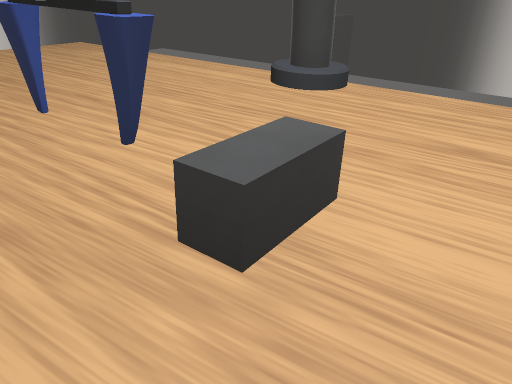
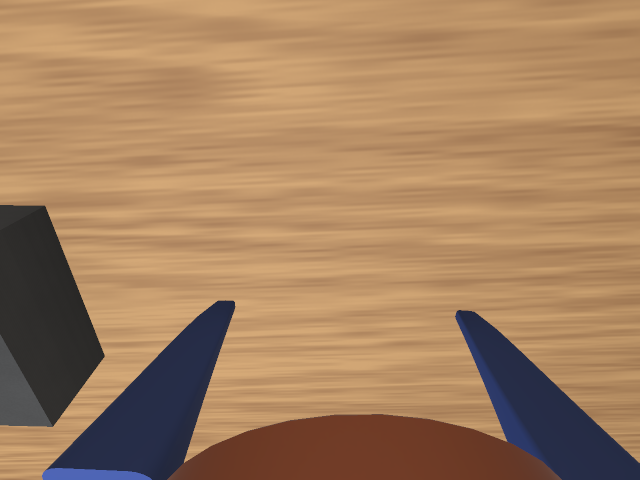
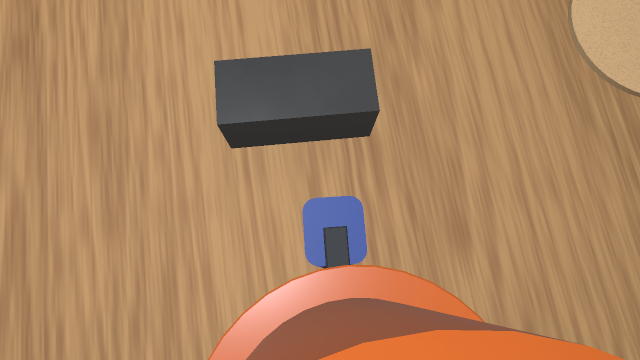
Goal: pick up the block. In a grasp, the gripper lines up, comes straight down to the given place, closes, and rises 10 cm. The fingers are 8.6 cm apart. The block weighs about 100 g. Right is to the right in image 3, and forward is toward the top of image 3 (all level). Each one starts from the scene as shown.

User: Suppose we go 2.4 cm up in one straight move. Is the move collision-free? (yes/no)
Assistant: yes

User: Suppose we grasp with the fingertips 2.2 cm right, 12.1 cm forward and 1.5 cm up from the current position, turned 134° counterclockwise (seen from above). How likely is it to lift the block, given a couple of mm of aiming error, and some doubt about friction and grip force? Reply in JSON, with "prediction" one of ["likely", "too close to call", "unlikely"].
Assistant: {"prediction": "unlikely"}

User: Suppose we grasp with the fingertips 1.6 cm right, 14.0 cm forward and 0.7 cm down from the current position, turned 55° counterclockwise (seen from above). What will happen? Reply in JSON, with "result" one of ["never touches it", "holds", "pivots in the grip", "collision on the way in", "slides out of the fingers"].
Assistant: {"result": "slides out of the fingers"}
